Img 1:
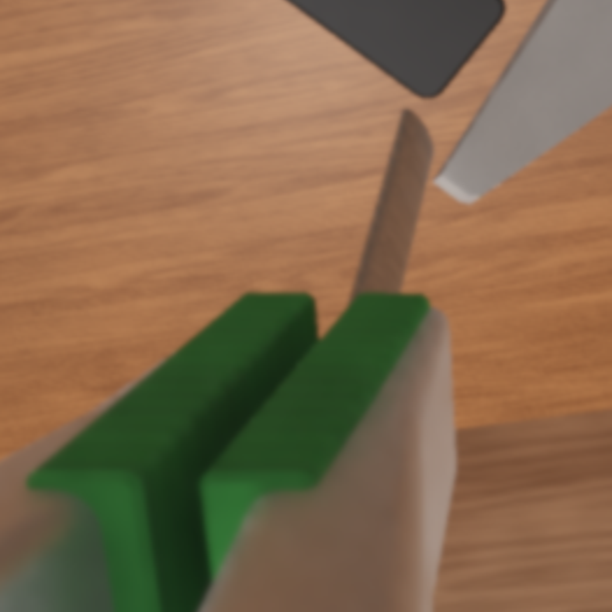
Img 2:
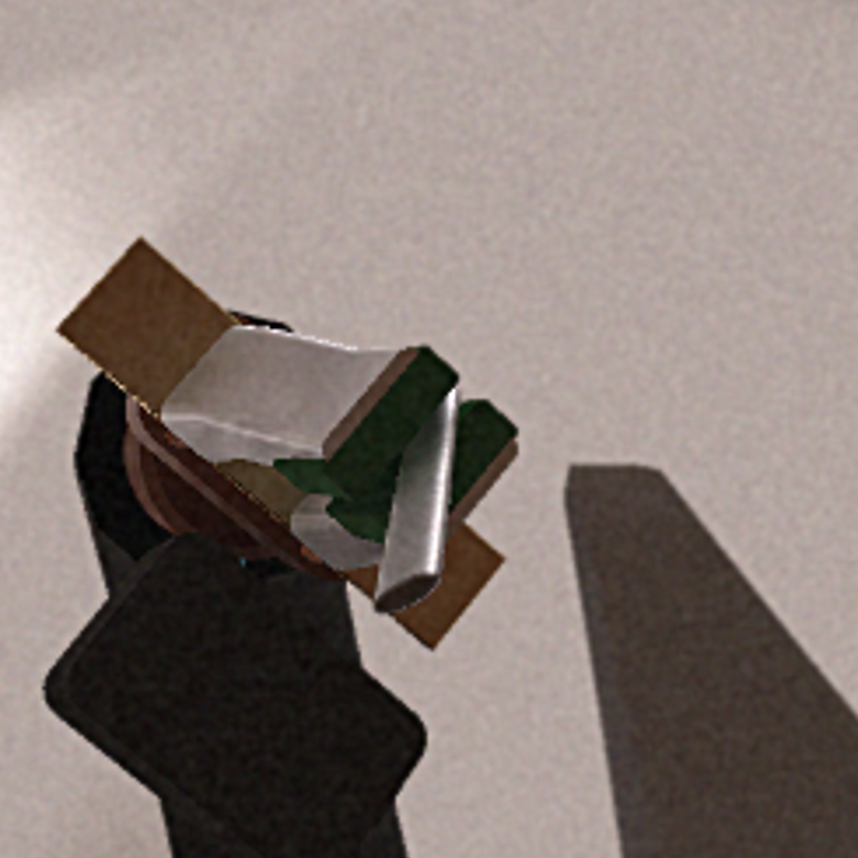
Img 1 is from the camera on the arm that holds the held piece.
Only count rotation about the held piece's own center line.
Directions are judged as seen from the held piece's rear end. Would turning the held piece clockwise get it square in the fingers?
yes

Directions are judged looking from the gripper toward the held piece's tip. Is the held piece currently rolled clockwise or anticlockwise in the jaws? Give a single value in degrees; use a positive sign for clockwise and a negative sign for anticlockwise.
-15
